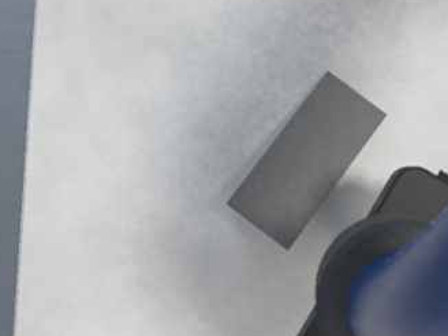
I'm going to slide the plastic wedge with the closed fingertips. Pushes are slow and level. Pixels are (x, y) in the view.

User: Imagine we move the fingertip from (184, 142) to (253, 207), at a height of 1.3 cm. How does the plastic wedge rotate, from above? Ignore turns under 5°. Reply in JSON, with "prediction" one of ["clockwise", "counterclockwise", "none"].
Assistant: {"prediction": "counterclockwise"}
